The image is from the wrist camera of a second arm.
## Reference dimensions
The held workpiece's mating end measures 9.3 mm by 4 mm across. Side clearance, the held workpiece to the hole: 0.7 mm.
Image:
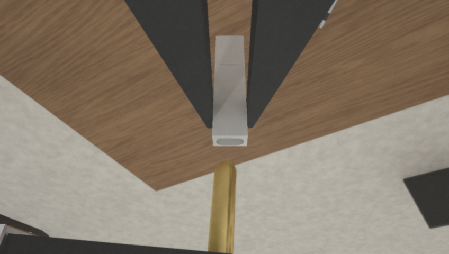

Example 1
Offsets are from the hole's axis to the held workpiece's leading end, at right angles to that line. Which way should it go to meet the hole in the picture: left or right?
Right
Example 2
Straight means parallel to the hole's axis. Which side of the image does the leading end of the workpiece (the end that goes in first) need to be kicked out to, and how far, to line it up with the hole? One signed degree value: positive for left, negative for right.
3°
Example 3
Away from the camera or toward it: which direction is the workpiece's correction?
Toward the camera.
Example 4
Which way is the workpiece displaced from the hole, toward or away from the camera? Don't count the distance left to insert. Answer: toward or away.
away
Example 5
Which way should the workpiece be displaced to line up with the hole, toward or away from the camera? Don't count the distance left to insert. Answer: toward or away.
toward
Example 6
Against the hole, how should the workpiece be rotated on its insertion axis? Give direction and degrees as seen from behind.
Clockwise 32°
